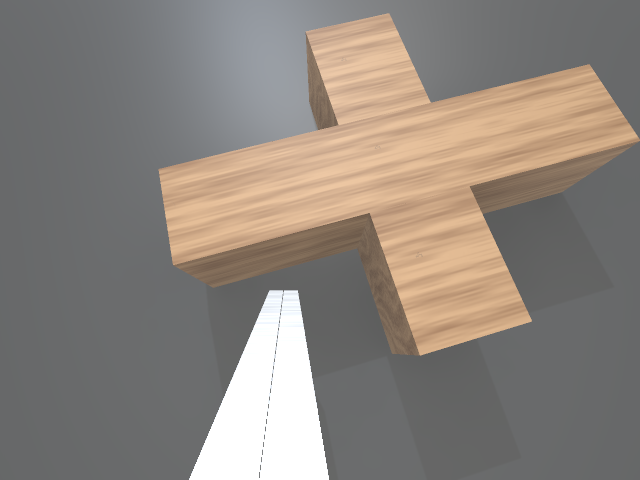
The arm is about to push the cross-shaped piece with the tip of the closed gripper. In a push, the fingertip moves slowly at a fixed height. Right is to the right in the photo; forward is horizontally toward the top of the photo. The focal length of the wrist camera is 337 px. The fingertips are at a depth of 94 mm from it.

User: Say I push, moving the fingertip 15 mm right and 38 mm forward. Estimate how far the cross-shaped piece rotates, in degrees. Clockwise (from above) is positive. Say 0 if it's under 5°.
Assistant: 15

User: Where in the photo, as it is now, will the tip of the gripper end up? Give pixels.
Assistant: (335, 182)

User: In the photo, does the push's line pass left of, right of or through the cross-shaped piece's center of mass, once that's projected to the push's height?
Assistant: Left of it
